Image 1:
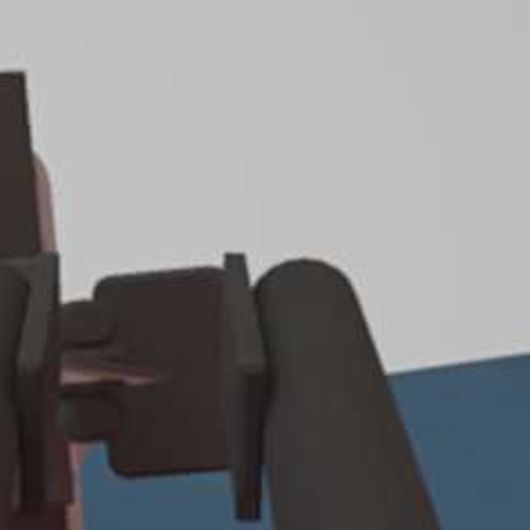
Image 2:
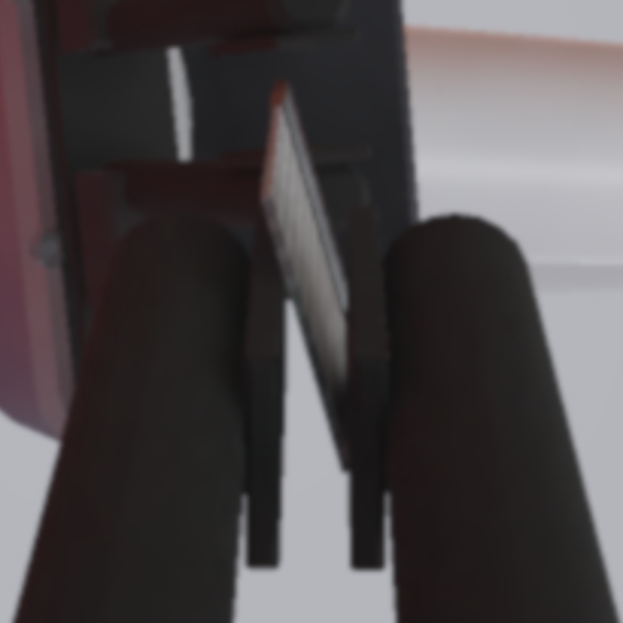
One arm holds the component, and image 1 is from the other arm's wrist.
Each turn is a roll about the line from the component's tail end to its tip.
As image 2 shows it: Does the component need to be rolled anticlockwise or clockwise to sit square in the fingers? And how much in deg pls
16° clockwise
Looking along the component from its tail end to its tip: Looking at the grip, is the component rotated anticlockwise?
Yes
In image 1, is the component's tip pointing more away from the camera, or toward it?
Toward
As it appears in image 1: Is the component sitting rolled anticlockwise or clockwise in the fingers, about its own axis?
Clockwise
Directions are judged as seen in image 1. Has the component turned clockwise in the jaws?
Yes
